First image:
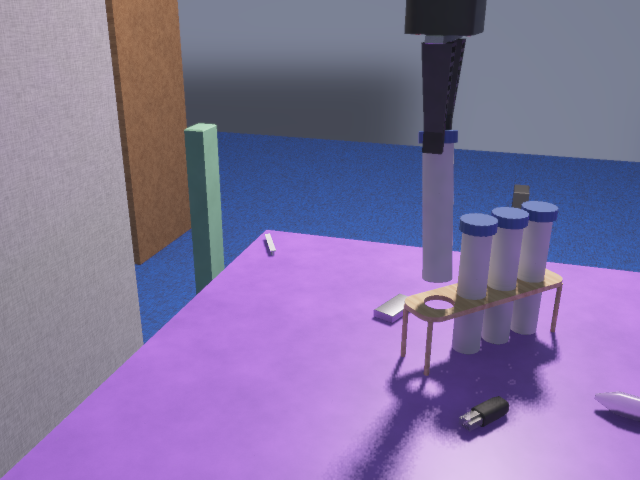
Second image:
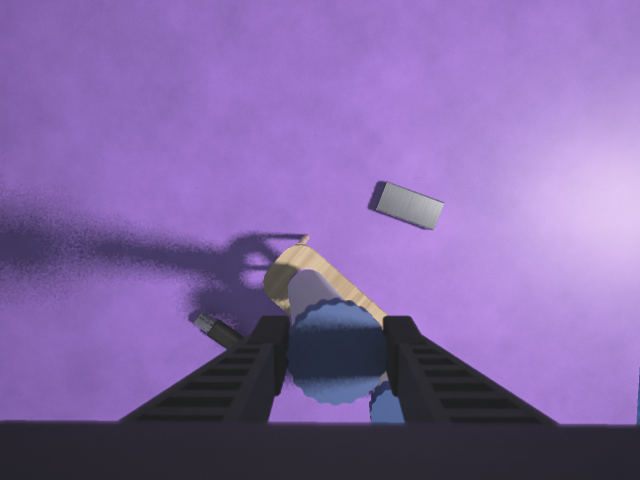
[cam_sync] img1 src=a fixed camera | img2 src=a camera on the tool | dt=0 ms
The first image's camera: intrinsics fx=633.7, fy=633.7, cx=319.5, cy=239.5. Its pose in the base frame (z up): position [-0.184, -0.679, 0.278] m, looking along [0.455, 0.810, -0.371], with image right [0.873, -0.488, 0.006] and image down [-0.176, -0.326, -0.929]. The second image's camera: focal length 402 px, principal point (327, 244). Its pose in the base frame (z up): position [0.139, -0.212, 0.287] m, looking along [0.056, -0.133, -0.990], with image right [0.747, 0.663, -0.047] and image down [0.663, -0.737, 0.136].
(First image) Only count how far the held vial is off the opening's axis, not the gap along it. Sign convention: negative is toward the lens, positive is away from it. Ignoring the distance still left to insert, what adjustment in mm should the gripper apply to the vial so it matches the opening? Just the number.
-3.2
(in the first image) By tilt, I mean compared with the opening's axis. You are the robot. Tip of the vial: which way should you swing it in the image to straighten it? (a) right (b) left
b
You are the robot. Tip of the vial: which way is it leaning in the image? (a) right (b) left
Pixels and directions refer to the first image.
a
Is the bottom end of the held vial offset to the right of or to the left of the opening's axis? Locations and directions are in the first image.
Left
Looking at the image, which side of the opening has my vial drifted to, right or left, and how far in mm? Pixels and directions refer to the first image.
Left, 3.6 mm
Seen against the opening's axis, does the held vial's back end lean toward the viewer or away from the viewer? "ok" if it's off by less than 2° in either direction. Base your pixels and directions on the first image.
Away
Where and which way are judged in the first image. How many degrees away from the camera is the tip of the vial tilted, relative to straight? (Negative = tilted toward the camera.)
-10°
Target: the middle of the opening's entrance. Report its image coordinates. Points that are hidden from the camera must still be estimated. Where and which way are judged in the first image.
(439, 302)
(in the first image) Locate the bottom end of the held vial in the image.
(437, 279)
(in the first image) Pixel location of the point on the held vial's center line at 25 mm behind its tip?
(437, 252)
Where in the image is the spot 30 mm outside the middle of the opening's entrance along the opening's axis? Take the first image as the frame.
(441, 272)
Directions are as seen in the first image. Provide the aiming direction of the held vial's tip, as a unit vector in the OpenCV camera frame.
[0.03, 0.98, 0.19]
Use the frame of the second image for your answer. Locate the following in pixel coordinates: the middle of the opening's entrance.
(307, 288)
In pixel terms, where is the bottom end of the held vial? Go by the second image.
(308, 290)
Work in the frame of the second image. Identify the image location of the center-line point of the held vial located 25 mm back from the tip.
(311, 296)
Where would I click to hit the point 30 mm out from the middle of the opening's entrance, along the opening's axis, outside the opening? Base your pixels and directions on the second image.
(302, 299)
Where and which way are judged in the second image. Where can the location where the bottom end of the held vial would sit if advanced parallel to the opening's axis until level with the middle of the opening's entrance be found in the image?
(311, 282)
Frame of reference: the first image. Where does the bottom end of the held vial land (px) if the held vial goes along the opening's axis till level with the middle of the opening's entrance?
(435, 300)
